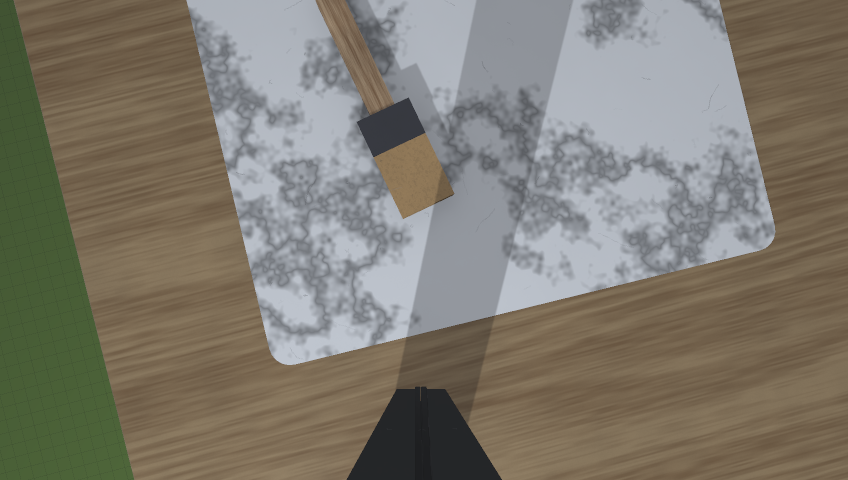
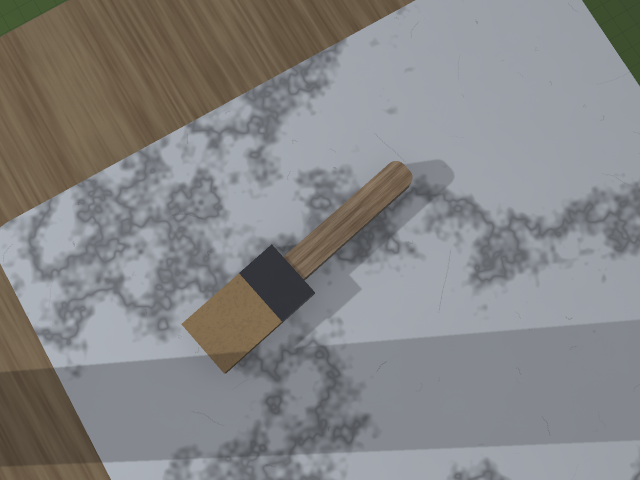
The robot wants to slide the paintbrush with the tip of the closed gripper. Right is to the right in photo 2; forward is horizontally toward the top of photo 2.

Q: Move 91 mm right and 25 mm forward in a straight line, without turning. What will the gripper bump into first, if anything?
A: Nothing
